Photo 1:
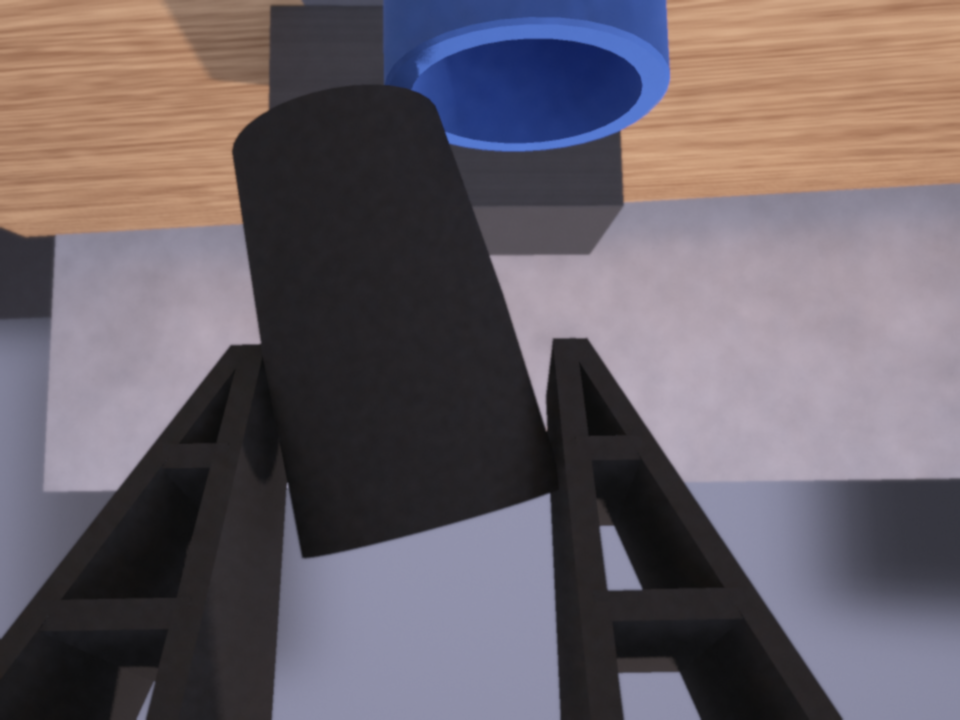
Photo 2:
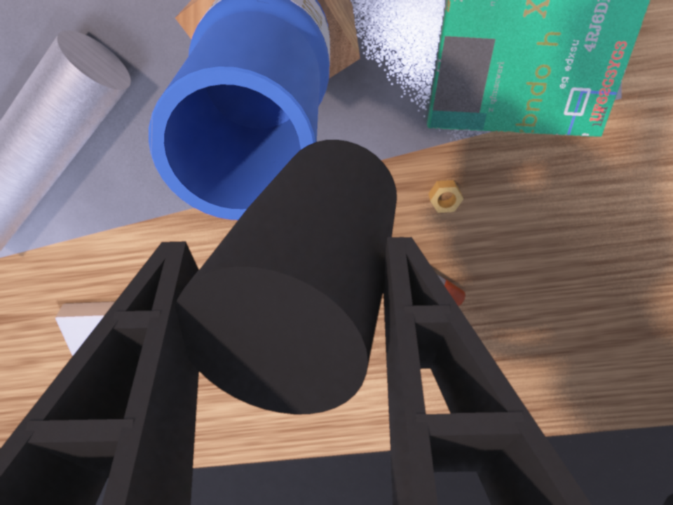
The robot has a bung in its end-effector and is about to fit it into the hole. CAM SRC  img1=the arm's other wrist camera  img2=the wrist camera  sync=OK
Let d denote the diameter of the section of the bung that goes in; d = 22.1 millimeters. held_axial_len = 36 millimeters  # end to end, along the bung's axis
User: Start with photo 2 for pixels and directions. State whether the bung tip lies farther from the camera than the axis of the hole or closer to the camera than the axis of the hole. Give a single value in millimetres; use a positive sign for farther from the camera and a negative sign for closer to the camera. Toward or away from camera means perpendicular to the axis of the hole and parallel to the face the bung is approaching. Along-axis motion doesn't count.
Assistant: 1.6
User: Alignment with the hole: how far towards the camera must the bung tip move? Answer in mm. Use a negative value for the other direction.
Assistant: 1.6
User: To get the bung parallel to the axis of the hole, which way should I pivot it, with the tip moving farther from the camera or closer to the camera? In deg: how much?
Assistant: 3.0° farther
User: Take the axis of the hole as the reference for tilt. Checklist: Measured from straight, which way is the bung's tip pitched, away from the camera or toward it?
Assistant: The tip is pitched 3.0° toward the camera.
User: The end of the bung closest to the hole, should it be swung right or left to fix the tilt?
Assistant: It should be swung left.
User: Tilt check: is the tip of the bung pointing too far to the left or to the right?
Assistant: right
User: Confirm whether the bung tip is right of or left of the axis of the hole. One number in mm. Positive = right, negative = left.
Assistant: 18.6
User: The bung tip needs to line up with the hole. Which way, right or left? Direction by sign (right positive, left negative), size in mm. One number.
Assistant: -18.6
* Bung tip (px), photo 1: [338, 139]
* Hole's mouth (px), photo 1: [525, 98]
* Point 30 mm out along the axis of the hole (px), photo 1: [533, 396]
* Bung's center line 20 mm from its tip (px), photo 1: [390, 344]
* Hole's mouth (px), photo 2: [232, 151]
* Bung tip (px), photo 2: [339, 193]
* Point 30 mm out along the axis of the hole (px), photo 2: [198, 255]
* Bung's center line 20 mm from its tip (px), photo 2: [306, 265]
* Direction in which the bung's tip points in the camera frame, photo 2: [0.23, -0.58, 0.78]
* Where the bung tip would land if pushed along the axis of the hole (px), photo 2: [338, 176]
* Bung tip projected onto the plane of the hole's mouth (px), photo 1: [338, 77]
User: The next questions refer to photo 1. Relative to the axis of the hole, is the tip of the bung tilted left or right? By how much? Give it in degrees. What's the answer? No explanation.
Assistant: 13.8° left
